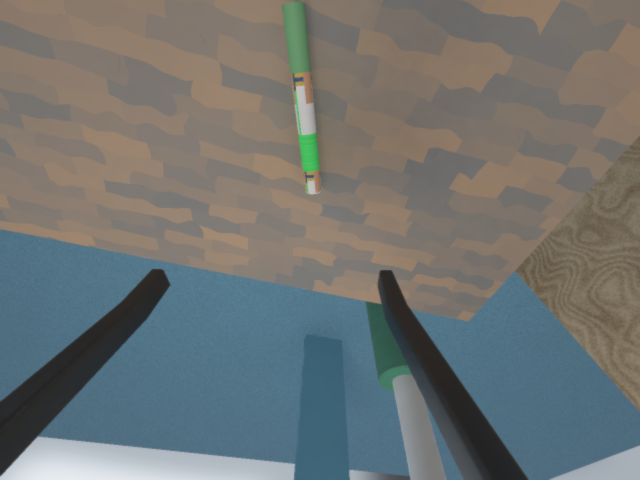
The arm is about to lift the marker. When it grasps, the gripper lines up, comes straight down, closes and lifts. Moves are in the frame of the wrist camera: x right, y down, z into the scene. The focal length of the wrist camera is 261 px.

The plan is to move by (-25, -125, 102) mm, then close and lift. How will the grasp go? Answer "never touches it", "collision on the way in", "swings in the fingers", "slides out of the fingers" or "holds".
holds

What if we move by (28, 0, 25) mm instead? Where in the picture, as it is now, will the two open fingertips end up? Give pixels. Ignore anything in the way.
(242, 271) and (418, 272)

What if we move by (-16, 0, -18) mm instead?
(101, 284) and (346, 285)

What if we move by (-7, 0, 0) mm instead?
(152, 277) and (363, 278)

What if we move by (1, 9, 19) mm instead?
(189, 290) and (372, 290)

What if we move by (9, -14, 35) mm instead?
(216, 246) and (380, 247)

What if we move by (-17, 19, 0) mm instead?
(131, 317) and (342, 319)

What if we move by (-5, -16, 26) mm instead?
(184, 242) and (358, 242)

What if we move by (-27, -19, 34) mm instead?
(155, 238) and (320, 238)
